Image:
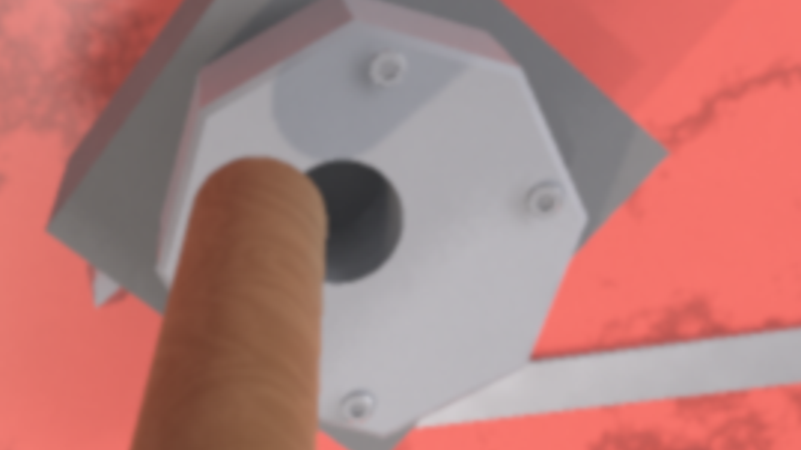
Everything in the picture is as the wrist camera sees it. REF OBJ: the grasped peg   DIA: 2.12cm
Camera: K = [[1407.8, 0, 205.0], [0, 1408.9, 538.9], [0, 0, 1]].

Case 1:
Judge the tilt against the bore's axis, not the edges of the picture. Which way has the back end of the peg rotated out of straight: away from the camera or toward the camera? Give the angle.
Away from the camera, 3°
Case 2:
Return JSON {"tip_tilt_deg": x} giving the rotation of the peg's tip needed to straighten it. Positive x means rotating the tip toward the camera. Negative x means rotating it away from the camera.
{"tip_tilt_deg": -3}
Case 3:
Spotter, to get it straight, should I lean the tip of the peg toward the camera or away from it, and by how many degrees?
Away from the camera, 3°
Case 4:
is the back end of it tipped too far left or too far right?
left
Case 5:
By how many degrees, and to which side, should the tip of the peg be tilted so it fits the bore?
6° to the left
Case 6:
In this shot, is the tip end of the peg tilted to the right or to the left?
It's tilted to the right.
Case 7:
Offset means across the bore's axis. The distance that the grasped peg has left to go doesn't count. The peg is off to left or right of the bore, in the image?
Left
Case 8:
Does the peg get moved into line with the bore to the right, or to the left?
right
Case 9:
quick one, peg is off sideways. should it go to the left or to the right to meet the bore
to the right
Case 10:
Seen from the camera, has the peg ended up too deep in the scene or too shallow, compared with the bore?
Too shallow
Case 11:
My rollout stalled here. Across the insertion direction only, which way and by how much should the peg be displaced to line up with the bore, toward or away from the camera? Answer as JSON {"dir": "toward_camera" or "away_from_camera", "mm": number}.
{"dir": "away_from_camera", "mm": 12.1}
